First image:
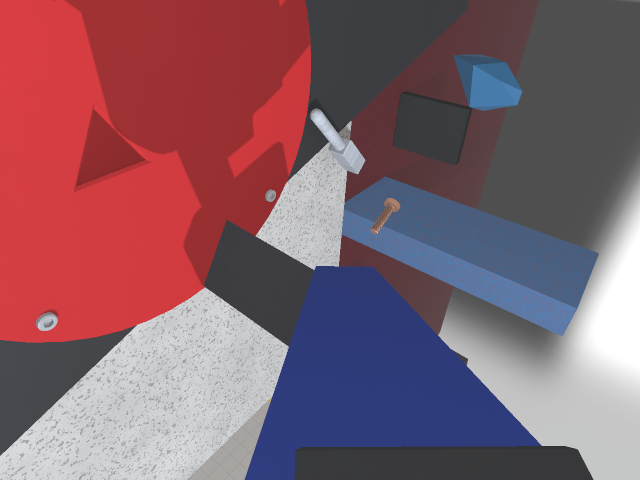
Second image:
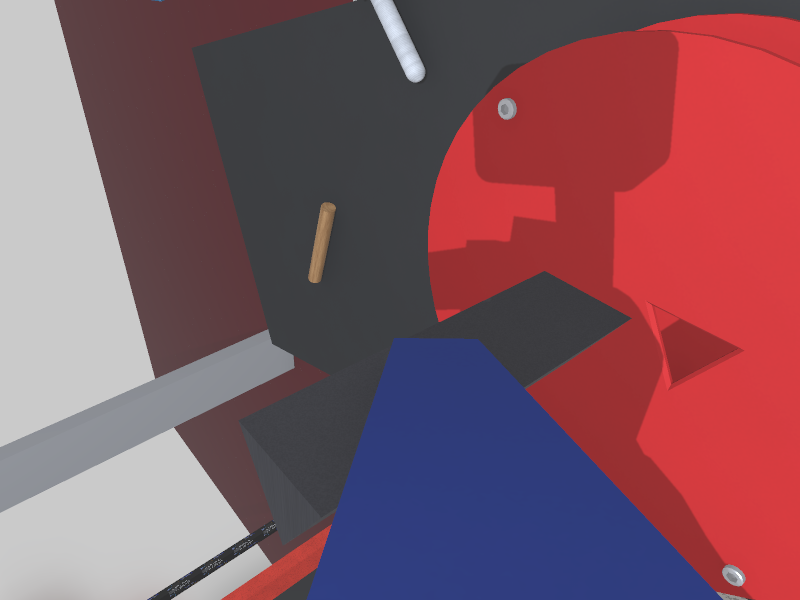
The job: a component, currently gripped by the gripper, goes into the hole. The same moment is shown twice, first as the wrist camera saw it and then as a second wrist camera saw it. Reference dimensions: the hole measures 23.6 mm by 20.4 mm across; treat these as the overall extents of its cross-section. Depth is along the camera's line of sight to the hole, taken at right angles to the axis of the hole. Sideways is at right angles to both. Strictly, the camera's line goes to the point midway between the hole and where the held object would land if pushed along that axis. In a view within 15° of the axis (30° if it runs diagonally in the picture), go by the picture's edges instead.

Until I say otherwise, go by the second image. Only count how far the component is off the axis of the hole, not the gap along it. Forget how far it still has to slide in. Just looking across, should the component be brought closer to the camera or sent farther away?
farther away
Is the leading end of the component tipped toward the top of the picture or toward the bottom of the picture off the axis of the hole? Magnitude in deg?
Down, 1°
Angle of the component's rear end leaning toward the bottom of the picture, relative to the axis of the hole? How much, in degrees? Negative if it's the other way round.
-1
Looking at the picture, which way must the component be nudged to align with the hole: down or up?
Down
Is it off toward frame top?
Yes
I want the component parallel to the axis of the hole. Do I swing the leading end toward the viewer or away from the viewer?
Toward
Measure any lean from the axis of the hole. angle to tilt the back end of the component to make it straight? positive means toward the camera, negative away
-2°
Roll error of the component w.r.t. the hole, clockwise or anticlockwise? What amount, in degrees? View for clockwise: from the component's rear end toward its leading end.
Clockwise, 1°
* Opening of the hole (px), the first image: [108, 153]
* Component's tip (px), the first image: [229, 253]
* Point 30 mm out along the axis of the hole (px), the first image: [168, 184]
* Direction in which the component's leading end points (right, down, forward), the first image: [-0.78, -0.41, 0.46]
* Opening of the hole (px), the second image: [683, 347]
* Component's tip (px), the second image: [579, 317]
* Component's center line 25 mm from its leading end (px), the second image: [501, 363]
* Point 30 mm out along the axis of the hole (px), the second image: [618, 398]
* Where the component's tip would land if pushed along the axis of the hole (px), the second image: [677, 256]
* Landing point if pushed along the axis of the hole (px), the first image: [151, 207]
